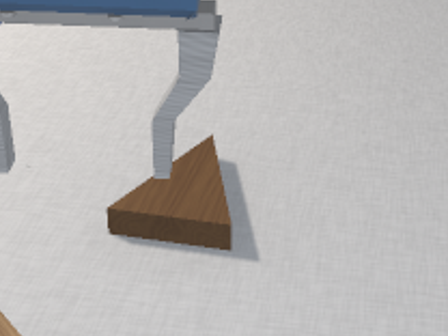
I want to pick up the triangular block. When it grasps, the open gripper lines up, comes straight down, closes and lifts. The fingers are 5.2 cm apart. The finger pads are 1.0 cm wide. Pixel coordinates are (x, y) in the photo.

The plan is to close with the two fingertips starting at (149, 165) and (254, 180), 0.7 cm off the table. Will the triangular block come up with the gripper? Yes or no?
Yes
